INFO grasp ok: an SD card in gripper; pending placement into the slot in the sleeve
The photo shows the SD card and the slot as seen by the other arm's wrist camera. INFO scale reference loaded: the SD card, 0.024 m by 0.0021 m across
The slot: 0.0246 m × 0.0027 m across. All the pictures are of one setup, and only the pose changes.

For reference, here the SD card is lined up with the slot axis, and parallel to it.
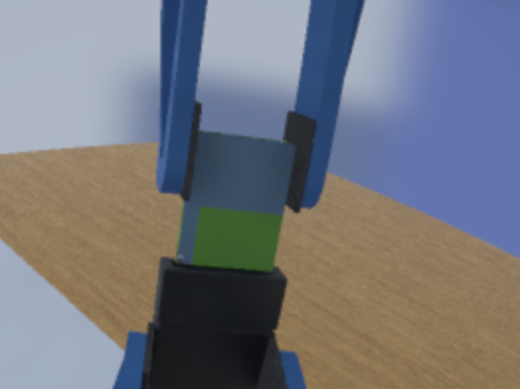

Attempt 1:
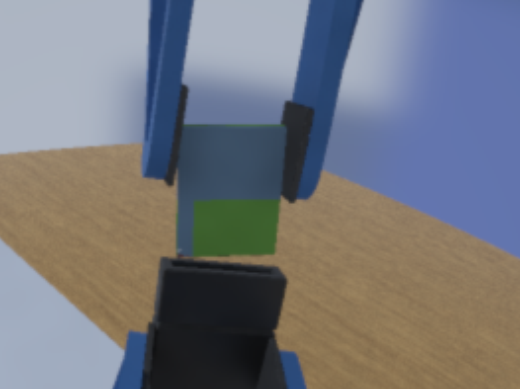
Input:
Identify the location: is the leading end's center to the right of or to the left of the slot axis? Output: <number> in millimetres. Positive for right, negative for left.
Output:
-0.1
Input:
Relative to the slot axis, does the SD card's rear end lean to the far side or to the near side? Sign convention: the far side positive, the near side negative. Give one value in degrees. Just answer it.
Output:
-8
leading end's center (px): (225, 254)
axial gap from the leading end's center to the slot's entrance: 3.2 mm

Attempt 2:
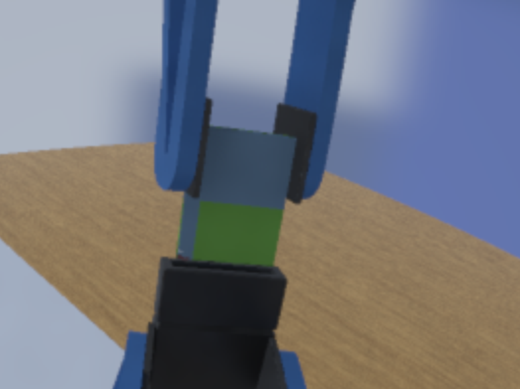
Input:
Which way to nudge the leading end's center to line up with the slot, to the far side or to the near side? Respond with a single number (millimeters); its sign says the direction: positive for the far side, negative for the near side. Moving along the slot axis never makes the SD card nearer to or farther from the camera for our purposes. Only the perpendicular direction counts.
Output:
+0.2
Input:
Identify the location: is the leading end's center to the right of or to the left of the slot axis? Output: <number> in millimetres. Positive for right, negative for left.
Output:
-0.1
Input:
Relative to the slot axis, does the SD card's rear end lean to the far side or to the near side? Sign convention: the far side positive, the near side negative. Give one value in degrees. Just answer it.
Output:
0
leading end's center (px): (225, 261)
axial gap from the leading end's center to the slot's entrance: 1.6 mm

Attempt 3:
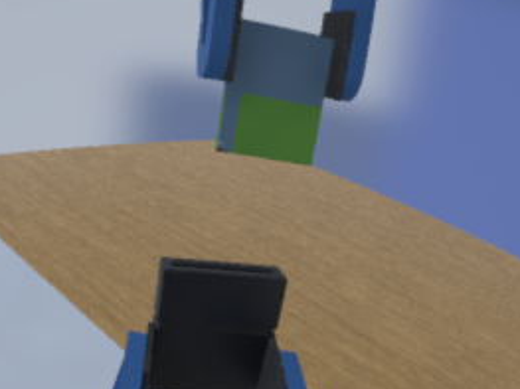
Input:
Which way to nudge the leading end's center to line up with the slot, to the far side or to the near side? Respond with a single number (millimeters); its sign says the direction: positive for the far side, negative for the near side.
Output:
-7.0
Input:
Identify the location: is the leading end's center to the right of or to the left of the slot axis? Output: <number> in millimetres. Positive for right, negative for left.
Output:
+5.0
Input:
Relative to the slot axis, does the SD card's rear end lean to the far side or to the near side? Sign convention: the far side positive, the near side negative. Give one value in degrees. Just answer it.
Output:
+2
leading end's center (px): (263, 158)
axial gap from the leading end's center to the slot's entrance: 26.8 mm

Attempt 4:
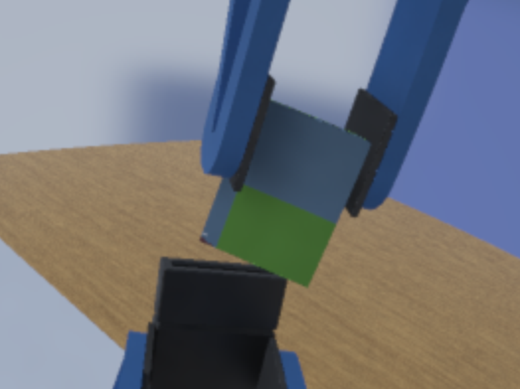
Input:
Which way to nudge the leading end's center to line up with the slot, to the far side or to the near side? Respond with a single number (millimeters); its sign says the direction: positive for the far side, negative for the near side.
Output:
+21.3
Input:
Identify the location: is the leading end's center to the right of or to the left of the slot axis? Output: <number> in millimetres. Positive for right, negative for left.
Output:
+6.3
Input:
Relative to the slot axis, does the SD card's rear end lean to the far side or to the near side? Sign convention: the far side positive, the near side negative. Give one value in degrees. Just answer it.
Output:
-2
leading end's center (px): (253, 263)
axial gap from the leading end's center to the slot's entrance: 9.5 mm

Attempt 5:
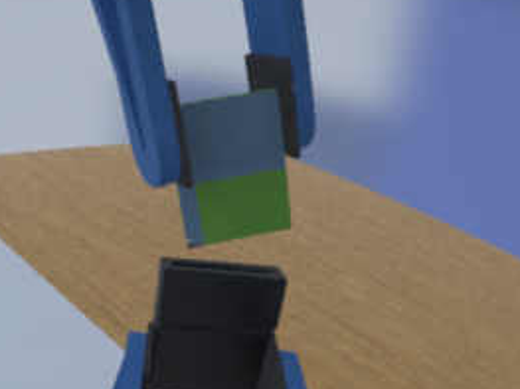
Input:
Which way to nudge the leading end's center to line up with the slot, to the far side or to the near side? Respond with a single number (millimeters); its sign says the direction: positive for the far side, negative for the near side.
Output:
+7.4
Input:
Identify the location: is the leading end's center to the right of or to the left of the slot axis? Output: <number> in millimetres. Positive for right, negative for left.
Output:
+2.4
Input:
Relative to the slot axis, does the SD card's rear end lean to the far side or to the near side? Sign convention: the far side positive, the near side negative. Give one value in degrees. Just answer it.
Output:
-9
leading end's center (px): (239, 237)
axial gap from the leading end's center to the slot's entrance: 10.4 mm

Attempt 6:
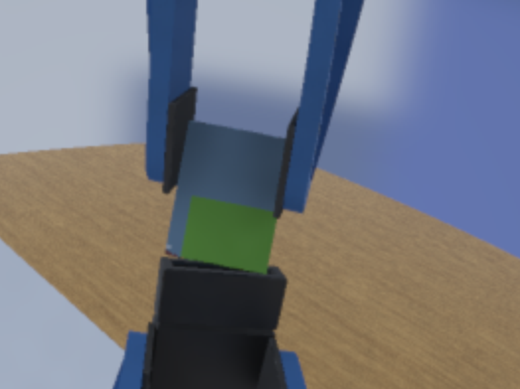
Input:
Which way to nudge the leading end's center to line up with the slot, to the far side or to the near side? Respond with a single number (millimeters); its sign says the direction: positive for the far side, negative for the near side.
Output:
+5.6
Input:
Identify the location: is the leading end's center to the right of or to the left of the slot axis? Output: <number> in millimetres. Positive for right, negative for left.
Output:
-2.2
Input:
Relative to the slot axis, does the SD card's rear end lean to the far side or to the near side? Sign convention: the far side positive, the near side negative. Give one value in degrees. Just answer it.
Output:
+16
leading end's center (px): (215, 264)
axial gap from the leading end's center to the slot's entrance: 2.4 mm

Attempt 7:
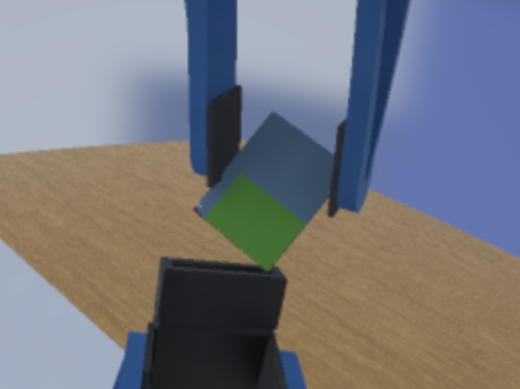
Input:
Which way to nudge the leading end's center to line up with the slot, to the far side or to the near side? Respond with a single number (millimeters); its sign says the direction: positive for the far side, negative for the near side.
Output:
-1.9
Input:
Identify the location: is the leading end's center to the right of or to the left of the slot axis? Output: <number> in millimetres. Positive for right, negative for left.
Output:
+0.2
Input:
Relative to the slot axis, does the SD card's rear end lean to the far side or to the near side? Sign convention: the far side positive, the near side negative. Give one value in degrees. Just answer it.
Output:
+15
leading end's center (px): (229, 240)
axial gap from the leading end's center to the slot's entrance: 6.3 mm
